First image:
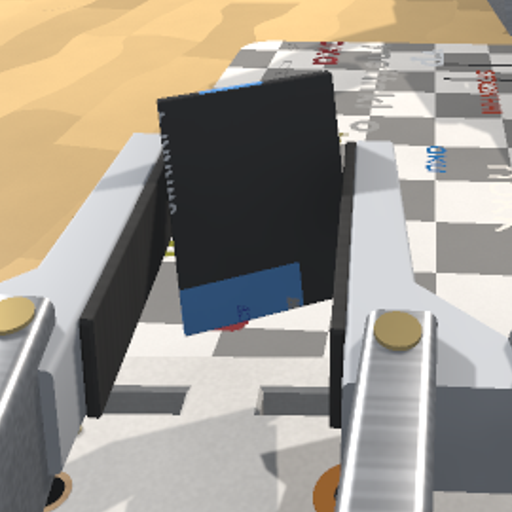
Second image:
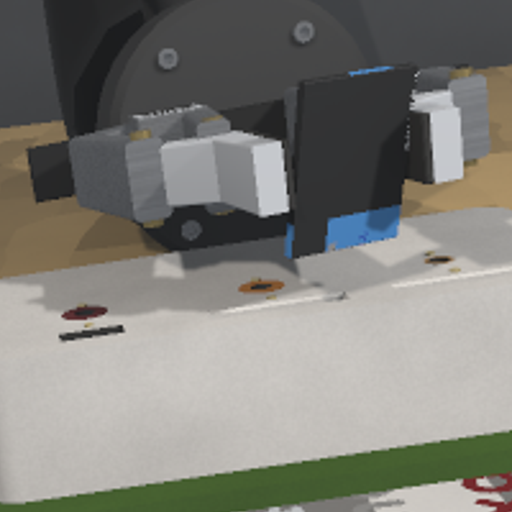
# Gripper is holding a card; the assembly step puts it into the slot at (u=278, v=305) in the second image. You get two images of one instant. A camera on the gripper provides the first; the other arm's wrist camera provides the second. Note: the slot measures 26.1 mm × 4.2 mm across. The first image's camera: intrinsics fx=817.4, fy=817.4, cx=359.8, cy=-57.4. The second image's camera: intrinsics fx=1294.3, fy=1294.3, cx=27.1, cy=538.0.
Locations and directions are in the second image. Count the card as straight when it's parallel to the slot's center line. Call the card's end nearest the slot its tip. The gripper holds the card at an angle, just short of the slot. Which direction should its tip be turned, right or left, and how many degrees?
Right, 7 degrees

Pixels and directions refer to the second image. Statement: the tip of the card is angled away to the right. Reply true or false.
false

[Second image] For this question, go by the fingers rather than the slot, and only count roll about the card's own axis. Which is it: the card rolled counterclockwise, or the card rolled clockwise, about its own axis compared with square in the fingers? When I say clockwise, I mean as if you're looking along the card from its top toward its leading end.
Counterclockwise

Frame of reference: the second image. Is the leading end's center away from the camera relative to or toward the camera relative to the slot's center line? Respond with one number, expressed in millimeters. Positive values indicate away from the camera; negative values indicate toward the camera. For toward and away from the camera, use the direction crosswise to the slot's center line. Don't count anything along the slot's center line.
-1.2

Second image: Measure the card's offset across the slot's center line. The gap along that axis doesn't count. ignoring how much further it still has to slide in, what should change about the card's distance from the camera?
make it farther

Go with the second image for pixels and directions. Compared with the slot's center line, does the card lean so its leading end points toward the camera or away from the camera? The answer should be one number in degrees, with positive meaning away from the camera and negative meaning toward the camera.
7

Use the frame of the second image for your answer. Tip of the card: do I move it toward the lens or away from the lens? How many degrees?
Toward the lens, 7°

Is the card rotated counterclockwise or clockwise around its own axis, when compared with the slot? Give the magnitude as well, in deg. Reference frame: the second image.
Counterclockwise, 20 deg

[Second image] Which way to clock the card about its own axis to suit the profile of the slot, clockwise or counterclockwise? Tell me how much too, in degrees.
Clockwise, 20 deg

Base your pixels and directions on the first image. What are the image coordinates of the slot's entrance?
(356, 401)

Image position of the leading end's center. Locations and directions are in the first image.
(271, 311)

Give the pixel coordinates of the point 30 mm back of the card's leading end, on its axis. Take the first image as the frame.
(247, 99)

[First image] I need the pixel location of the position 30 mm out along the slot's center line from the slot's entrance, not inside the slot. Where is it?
(353, 198)

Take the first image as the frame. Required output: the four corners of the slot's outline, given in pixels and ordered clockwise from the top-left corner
(263, 389), (451, 390), (454, 413), (258, 412)

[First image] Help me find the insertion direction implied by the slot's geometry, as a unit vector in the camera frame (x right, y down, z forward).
[0.01, 0.98, 0.20]

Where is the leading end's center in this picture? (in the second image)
(341, 246)

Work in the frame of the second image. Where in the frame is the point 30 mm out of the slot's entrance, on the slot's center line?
(269, 148)

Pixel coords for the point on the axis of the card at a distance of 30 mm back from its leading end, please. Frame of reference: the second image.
(358, 84)

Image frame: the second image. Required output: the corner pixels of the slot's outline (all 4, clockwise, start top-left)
(210, 312), (341, 292), (347, 298), (213, 318)

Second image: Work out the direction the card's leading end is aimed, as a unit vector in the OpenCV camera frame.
[0.03, 0.83, 0.55]

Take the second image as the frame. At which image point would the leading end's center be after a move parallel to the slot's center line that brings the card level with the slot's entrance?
(343, 301)

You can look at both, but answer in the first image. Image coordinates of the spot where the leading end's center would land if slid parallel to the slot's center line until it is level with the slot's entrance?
(274, 379)
